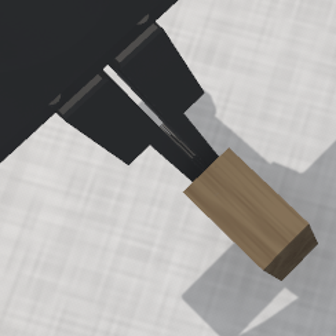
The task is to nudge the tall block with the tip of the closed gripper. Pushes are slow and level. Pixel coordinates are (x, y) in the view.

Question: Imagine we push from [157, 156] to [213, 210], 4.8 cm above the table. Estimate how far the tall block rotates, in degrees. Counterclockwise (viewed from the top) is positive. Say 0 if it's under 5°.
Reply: 7
